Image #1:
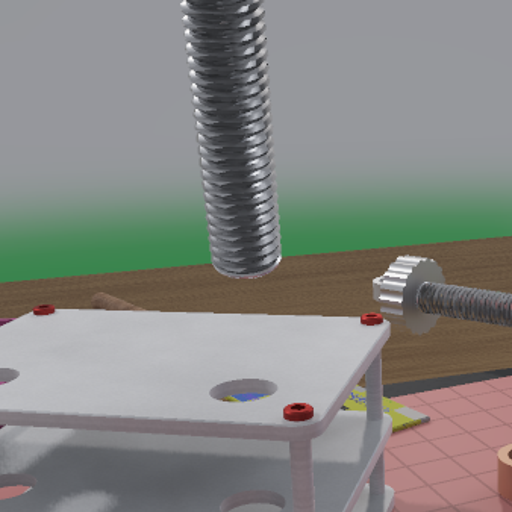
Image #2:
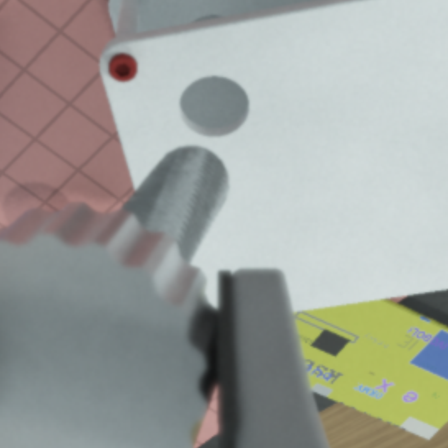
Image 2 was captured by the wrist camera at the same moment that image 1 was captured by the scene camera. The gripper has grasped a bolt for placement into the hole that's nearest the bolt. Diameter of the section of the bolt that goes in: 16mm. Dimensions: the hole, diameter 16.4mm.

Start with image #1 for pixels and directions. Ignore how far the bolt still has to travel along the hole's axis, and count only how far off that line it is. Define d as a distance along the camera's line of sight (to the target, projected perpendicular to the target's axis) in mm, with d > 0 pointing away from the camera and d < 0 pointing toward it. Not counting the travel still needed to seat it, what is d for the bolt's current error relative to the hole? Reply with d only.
-4.0
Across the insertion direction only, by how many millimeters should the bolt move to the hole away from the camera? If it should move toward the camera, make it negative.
+4.0 mm
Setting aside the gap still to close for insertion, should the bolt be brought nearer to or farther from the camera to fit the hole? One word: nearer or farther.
farther
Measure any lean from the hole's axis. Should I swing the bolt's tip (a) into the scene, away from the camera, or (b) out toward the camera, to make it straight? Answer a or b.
b
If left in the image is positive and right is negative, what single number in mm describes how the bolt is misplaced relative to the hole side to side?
-3.0 mm
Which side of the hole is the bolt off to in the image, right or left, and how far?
Right, 3.0 mm
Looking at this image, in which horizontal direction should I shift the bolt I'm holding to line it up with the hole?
To the left.
